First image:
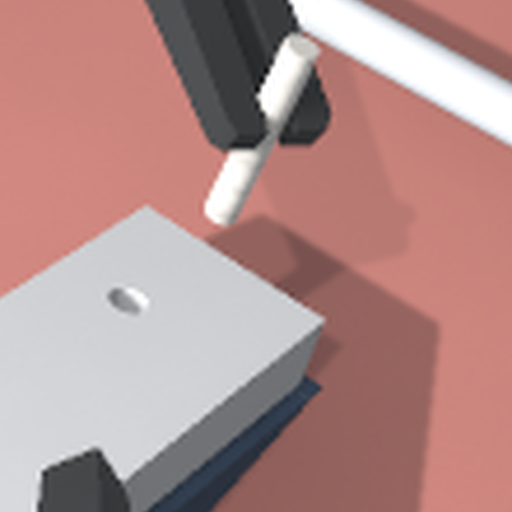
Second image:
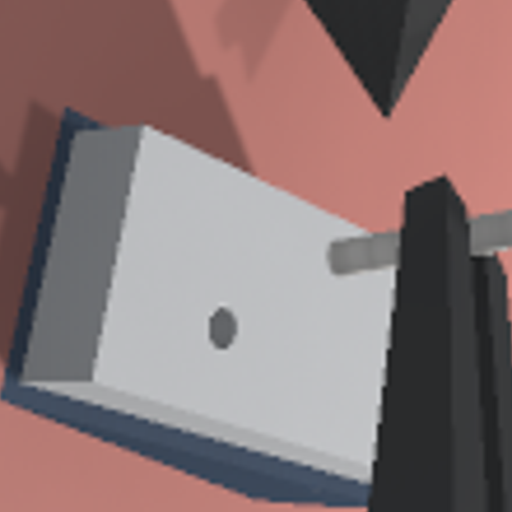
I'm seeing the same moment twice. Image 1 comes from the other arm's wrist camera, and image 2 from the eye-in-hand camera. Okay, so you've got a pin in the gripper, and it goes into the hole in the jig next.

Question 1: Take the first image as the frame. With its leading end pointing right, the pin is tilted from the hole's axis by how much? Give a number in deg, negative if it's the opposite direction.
-5
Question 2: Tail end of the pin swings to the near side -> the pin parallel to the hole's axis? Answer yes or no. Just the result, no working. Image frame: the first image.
no
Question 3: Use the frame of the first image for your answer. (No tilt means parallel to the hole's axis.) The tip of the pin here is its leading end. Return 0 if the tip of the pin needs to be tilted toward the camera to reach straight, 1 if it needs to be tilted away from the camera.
0
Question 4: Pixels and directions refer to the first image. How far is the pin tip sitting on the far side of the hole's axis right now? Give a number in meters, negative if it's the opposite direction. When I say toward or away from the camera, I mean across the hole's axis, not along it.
-0.0007
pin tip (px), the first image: [220, 213]
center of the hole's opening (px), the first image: [127, 300]
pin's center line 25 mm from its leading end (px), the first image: [296, 57]
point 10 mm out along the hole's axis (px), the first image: [149, 237]
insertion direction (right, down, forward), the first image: [-0.26, 0.80, 0.53]
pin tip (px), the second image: [337, 259]
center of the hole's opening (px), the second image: [223, 327]
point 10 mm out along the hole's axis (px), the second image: [289, 326]
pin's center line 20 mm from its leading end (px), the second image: [491, 232]
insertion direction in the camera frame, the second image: [-0.83, 0.15, 0.53]
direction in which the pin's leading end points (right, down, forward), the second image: [-0.87, 0.23, 0.44]
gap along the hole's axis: 0.0173 m
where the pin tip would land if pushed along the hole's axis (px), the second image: [221, 265]
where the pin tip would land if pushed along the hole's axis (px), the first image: [181, 322]
